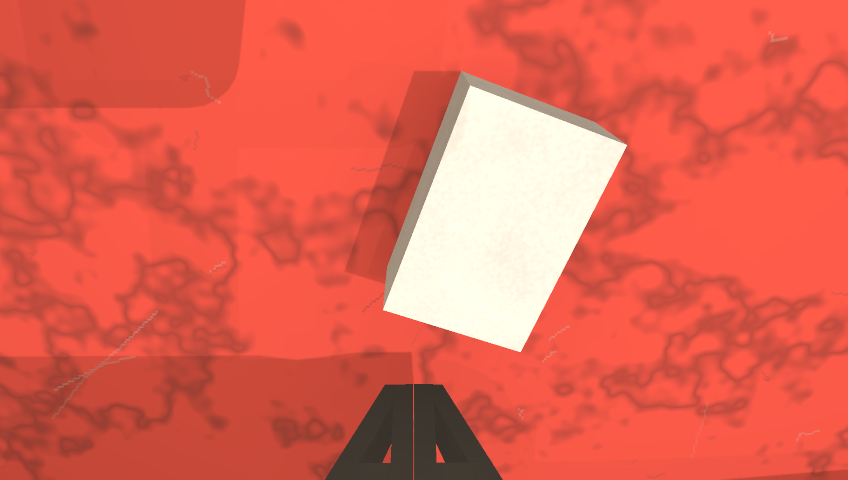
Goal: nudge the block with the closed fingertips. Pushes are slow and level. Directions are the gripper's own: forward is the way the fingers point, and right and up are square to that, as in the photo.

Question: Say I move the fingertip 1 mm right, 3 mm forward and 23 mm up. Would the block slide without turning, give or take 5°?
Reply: No
